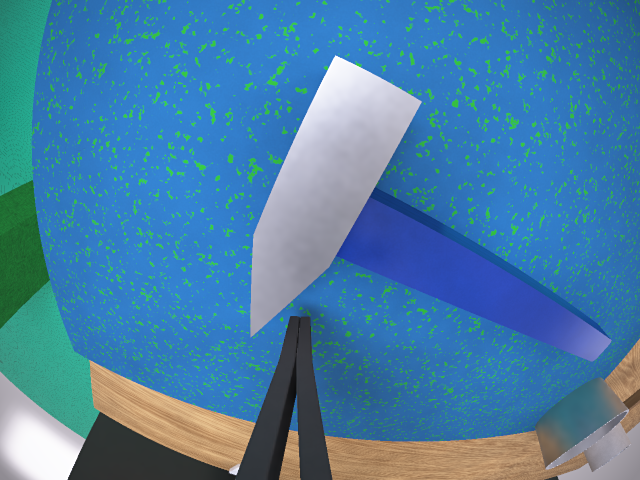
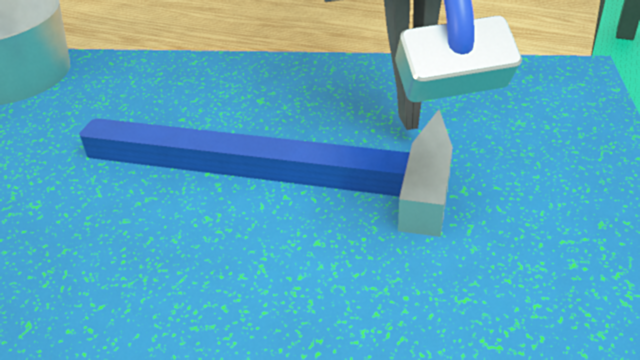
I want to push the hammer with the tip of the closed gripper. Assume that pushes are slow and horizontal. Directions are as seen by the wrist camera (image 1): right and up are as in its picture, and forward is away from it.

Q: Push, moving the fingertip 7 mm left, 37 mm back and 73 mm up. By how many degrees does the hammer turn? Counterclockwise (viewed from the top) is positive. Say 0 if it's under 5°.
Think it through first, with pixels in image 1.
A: The push goes from [300, 332] to [272, 154].
In image 1, it goes mostly up.
The center of mass is at [360, 214].
The push's line passes left of the center of mass.
Pushing up, left of the center of mass, turns it clockwise.
Answer: -46
